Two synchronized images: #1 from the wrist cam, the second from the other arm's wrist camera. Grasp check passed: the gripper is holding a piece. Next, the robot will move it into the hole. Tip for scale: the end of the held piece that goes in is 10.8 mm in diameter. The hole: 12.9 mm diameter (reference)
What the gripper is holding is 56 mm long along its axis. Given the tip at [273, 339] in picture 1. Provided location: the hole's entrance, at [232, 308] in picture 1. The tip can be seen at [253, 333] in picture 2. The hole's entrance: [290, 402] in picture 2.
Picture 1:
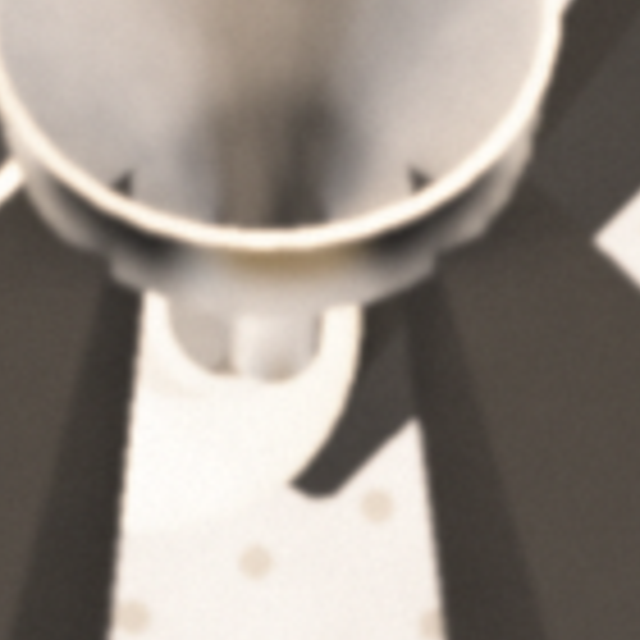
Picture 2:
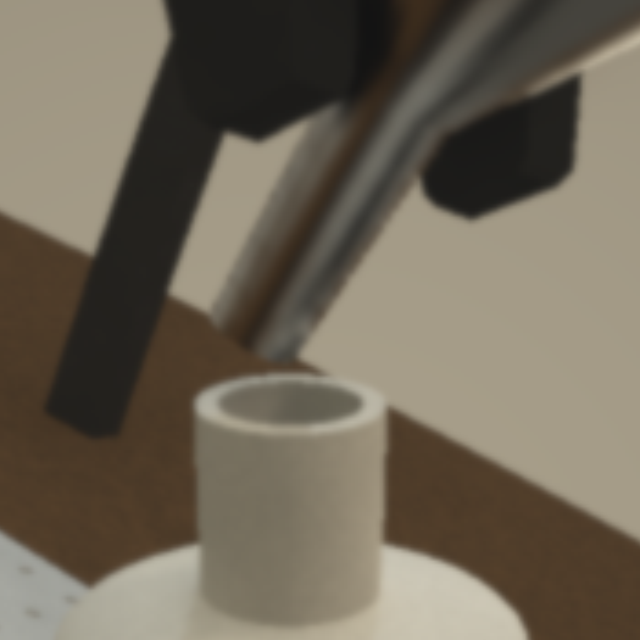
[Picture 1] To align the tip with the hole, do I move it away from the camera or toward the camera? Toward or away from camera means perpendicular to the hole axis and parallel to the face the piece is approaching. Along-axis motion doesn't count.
toward
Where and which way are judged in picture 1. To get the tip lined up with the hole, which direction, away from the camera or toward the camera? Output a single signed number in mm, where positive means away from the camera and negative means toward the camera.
-1.5
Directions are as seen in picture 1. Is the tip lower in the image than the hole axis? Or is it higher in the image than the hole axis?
lower
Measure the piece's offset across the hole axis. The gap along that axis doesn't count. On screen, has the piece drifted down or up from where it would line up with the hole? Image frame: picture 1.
Down
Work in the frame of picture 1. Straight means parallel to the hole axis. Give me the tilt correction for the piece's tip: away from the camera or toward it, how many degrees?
Toward the camera, 19°
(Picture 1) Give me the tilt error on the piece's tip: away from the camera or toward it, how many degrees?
Away from the camera, 19°
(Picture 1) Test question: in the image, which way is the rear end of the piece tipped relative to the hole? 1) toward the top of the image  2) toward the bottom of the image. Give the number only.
1
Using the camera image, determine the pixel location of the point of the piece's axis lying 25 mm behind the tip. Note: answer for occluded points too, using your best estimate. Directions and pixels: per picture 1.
[271, 210]
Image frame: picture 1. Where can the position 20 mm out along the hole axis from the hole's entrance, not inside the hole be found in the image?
[313, 298]
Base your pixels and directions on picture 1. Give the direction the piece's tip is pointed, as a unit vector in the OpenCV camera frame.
[0.02, 0.50, 0.87]
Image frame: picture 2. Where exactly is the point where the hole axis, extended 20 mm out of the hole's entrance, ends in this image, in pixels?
[290, 176]
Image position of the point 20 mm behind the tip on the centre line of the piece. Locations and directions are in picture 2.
[369, 140]
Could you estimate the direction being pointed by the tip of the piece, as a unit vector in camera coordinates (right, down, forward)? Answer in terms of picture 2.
[-0.48, 0.72, 0.50]
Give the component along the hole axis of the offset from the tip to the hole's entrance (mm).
5.9
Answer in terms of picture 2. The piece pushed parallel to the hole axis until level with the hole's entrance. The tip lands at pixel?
[253, 397]
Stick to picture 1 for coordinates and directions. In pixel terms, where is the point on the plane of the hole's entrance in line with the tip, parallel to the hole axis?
[251, 340]
